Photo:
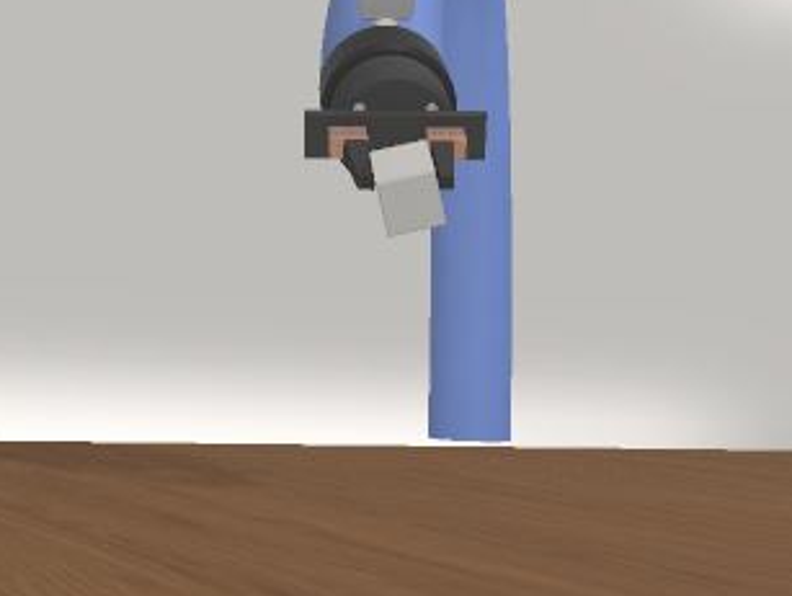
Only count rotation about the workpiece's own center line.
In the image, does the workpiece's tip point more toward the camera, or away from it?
toward
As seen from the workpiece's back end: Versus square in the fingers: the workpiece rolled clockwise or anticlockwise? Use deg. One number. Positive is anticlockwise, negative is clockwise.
-13.7
